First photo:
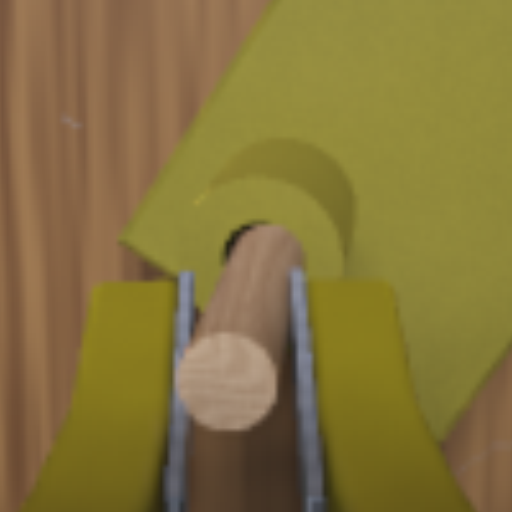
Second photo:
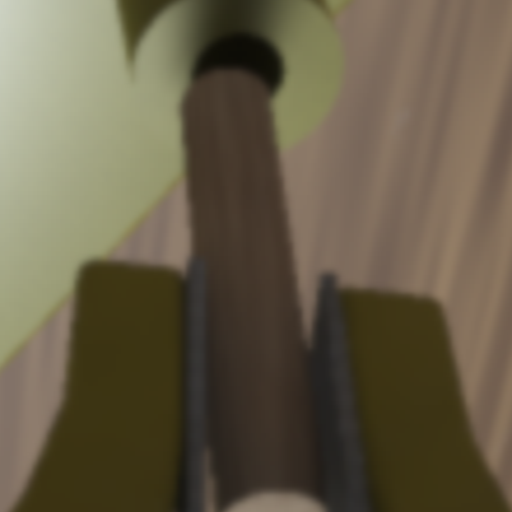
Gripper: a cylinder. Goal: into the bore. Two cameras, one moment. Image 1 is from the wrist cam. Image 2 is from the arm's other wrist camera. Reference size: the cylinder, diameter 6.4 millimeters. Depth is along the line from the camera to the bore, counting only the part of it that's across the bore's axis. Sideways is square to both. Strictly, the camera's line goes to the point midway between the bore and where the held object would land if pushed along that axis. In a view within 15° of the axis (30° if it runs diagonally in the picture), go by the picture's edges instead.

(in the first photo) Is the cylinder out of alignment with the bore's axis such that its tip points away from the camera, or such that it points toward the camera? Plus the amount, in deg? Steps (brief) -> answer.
If it were straight, the cylinder would be seen about 17° from end-on
It's seen about 12° from end-on
Its rear end leans 17 - 12 = 5° toward the camera, so its tip points away from the camera
Final answer: Away, 5°

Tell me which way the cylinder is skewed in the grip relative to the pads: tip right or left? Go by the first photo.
Right

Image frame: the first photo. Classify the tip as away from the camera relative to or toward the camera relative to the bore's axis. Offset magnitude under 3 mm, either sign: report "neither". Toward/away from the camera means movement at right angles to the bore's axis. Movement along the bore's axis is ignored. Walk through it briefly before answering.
The first photo: tip at (268, 260), bore at (259, 258)
The second photo: tip at (225, 107), bore at (238, 73)
Let g be the gap along the axis, d the offset away from the first photo's camera, and s the offset to the right in the first photo
s ≈ 0.8 mm
In the first photo it looks -0.2 mm out along the axis: 0.3 g + 0.95 d - 0.01 s = -0.2
In the second photo it looks 2.0 mm out along the axis: 0.54 g - 0.59 d - 0.6 s = 2.0
Solving: g = 3.3 mm, d = -1.2 mm
Final answer: neither
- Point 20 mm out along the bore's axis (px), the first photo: (225, 327)
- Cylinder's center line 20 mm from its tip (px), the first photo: (250, 312)
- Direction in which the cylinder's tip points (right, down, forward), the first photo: [0.11, -0.16, 0.98]
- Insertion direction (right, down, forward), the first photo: [0.16, -0.24, 0.96]
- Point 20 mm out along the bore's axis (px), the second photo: (283, 240)
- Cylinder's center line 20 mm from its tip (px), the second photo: (247, 299)
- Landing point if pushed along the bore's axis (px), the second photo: (219, 82)
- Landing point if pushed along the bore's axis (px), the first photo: (272, 250)
